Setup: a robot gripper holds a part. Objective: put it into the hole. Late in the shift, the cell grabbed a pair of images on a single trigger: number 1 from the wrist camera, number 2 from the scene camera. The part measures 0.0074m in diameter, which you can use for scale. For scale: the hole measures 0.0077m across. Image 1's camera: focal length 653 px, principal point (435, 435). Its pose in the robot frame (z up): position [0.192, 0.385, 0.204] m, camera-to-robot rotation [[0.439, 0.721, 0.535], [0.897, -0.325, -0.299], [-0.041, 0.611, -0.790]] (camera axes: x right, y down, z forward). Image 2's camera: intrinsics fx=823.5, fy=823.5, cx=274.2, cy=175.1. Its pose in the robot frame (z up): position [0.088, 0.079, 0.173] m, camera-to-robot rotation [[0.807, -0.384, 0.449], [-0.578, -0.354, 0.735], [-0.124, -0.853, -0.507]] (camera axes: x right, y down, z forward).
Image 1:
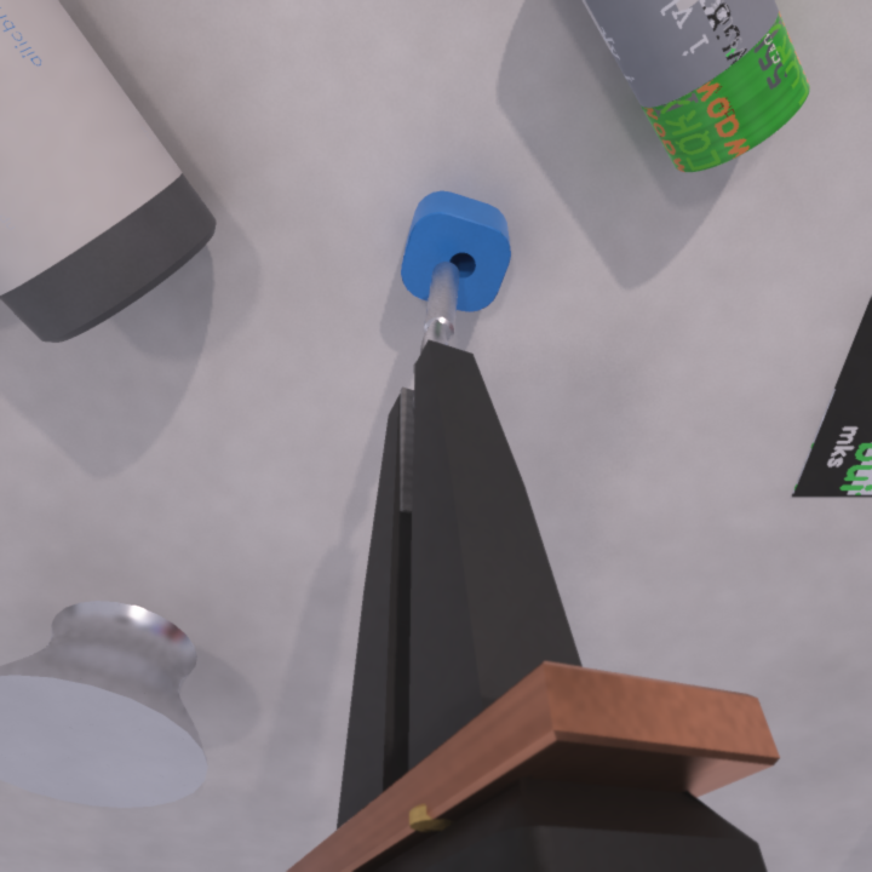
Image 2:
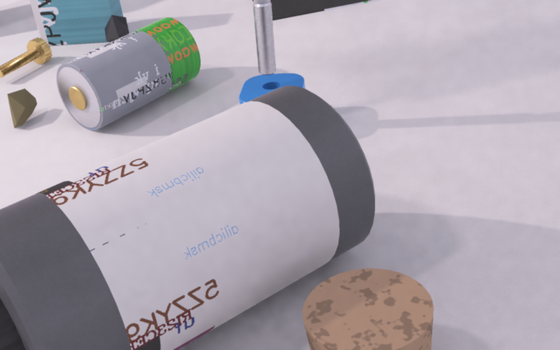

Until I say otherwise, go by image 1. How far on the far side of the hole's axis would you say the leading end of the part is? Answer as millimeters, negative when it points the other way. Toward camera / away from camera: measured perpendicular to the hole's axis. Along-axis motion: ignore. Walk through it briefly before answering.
Image 1: leading end at (446, 273), hole at (462, 265)
Image 2: leading end at (267, 72), hole at (271, 85)
Let g be the gap along the axis, d the offset away from image 1's camera, and s the offset to the right in image 1
s ≈ -4.4 mm
In image 1 it looks 2.1 mm out along the axis: 0.39 g + 0.92 d + 0.03 s = 2.1
In image 2 it looks 5.8 mm out along the axis: 0.91 g + 0.03 d + 0.41 s = 5.8
Solving: g = 8.4 mm, d = -1.1 mm
=> -1.1

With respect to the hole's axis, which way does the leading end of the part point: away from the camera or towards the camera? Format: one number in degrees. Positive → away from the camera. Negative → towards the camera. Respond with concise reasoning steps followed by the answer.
Leading end at (446, 273)
30 mm back along its center line: (438, 331)
If it were straight, that would be at (442, 325)
The difference has a component of 6.0 px away from the camera
At about 3.76 px/mm, that's 6.0 / 3.76 = 1.6 mm
Its rear end leans asin(1.6 / 30) = 3° that way, so its leading end points towards the camera
=> -3

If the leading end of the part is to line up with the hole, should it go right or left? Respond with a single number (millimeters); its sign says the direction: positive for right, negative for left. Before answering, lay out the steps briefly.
Leading end at (446, 273), hole at (462, 265)
Gap along the axis ≈ 8.3 mm
Pushed straight in, it lands at (446, 260)
Its miss has a component of 15.5 px left
Scale that way ≈ 3.53 px/mm
Offset = 15.5 / 3.53 = 4.4 mm
=> +4.4

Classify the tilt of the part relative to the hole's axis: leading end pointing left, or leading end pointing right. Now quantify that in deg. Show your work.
Leading end at (446, 273)
30 mm back along its center line: (438, 331)
If it were straight, that would be at (442, 325)
The difference has a component of 3.3 px left
At about 4.22 px/mm, that's 3.3 / 4.22 = 0.8 mm
Its rear end leans asin(0.8 / 30) = 2° that way, so its leading end points right
=> 2 degrees right

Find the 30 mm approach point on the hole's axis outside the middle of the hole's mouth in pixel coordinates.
(461, 314)

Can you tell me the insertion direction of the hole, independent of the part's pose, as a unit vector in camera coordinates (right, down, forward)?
[0.04, -0.61, 0.79]

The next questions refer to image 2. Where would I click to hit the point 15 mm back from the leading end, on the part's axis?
(264, 38)

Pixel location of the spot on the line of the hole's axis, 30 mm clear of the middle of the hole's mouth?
(262, 19)

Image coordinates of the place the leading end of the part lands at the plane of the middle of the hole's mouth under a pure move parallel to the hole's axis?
(270, 90)
